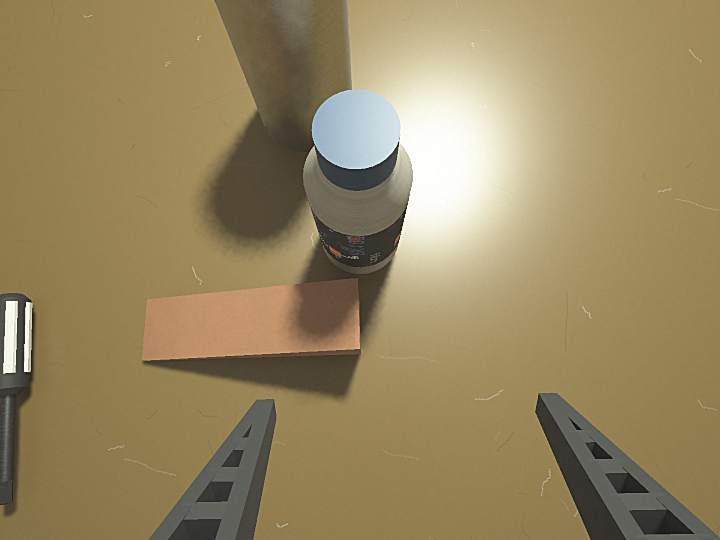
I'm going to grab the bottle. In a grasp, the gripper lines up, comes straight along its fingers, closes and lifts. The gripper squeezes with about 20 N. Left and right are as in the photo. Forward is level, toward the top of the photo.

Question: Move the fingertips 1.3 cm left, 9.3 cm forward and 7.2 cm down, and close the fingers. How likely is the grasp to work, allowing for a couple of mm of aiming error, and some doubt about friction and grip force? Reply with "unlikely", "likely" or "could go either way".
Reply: likely
